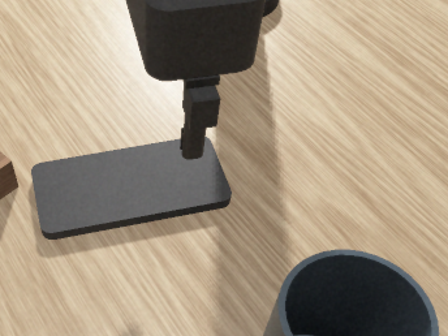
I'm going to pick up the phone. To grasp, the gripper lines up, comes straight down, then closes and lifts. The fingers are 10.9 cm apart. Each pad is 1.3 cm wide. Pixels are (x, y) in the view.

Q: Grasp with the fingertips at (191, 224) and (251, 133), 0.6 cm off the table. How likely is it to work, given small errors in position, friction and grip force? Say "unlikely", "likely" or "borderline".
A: unlikely
